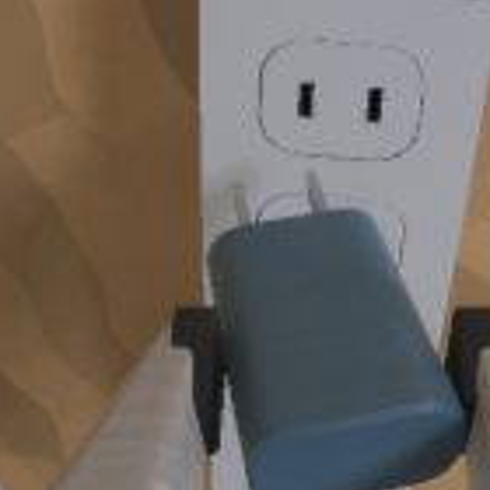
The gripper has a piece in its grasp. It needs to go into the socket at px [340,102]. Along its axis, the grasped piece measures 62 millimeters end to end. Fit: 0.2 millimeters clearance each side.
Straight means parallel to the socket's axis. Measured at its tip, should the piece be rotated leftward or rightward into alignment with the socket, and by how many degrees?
Rightward, 14°
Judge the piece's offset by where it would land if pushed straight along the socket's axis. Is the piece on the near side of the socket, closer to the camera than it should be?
No
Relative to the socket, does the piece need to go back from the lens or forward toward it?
Forward toward the lens, 9.6 mm.
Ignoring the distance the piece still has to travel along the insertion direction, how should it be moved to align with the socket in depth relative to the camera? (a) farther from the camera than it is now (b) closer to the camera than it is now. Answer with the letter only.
b
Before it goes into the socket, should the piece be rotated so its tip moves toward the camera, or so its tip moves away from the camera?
It should be rotated so its tip moves toward the camera.
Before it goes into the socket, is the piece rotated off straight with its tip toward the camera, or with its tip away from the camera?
It's rotated with its tip away from the camera.
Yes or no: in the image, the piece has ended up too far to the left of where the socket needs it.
Yes
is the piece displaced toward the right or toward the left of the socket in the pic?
toward the left
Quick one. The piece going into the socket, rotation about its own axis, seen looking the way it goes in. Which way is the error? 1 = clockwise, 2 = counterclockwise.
2
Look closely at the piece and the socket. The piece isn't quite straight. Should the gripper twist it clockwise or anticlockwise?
clockwise
